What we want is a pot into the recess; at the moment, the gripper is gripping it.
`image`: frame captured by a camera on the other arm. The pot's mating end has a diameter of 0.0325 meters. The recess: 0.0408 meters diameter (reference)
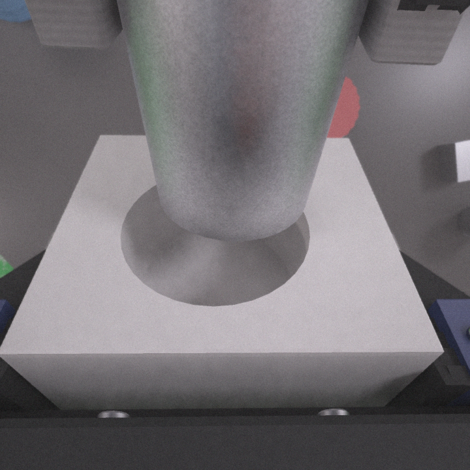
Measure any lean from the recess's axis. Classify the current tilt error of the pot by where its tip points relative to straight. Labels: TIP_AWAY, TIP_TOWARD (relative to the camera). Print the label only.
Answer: TIP_TOWARD
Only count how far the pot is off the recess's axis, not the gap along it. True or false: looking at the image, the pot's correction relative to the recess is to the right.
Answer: False
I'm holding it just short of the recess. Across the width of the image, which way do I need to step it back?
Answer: To the left.
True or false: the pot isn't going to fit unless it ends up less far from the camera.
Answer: True
